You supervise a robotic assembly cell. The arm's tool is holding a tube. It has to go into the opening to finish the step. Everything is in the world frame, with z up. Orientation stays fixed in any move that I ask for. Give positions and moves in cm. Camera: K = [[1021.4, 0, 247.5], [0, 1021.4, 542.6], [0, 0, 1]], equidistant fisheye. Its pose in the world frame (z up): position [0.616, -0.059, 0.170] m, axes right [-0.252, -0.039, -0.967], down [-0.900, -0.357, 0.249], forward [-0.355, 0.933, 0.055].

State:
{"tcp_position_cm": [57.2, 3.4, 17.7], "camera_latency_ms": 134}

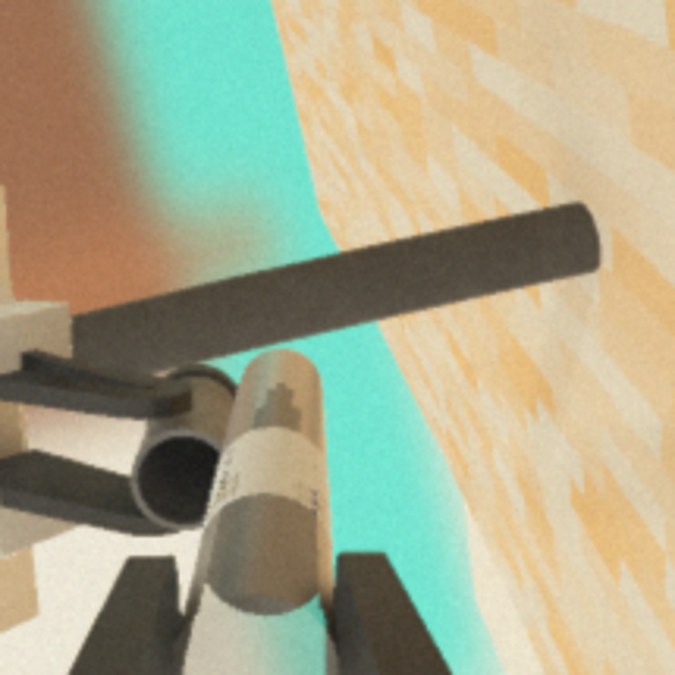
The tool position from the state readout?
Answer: [57.2, 3.4, 17.7]
